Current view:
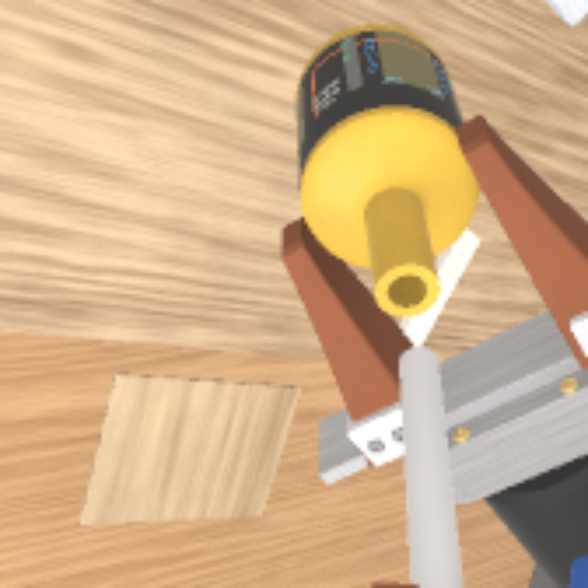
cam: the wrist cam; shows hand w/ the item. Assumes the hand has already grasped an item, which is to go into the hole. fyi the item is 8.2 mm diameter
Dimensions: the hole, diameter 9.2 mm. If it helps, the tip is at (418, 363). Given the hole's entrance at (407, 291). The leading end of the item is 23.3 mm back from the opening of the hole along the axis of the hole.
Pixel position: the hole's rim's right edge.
(427, 287)
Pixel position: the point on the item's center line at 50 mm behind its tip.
(433, 540)
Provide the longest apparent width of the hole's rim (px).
41 px
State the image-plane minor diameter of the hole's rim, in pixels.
32 px
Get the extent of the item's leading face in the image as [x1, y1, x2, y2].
[399, 346, 438, 378]
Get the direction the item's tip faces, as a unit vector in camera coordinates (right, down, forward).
[-0.02, -0.63, 0.78]
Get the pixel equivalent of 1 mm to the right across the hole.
4.4
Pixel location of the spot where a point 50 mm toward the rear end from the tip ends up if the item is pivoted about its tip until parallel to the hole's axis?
(454, 564)
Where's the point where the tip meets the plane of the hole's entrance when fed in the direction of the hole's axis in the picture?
(406, 292)
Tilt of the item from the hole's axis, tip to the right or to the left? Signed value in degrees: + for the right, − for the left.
+3.0
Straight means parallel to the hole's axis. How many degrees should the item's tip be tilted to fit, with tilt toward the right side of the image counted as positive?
-3.0°
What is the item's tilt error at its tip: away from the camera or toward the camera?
The tip is off by 8.4° away from the camera.
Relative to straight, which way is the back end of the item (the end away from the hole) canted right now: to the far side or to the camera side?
Camera side
